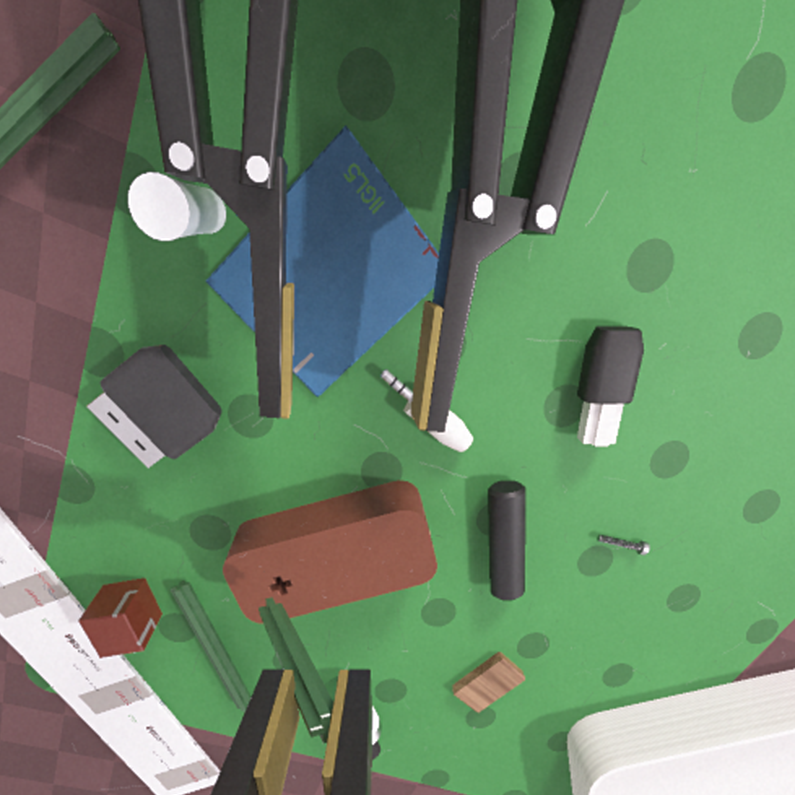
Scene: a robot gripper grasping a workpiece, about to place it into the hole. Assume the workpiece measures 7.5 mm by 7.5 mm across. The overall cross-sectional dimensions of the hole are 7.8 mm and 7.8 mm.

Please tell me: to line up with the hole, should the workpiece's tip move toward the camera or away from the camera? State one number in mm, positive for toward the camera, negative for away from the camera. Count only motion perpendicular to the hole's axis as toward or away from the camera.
-2.7

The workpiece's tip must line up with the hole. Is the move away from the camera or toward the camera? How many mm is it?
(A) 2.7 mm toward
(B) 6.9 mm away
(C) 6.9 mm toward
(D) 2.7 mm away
D

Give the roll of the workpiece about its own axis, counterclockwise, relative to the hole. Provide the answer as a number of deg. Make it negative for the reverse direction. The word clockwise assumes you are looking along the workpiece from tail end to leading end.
-15

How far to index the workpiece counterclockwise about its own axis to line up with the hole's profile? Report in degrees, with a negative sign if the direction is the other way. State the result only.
15

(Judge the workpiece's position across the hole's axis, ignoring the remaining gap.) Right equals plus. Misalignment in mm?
-1.8 mm

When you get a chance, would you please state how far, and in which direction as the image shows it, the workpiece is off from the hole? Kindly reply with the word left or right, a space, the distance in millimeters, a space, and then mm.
left 1.8 mm

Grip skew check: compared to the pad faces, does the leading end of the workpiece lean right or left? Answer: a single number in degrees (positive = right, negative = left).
-24

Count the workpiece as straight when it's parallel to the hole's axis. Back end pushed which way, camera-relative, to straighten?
Away from the camera.

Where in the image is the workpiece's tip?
x=270, y=607

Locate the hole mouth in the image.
x=280, y=586

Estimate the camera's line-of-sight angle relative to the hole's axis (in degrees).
34°

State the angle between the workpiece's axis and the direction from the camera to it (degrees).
26°

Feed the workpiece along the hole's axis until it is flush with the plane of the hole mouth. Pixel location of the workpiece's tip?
x=276, y=579

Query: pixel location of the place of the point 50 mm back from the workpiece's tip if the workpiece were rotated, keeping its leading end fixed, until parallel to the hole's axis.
x=244, y=724
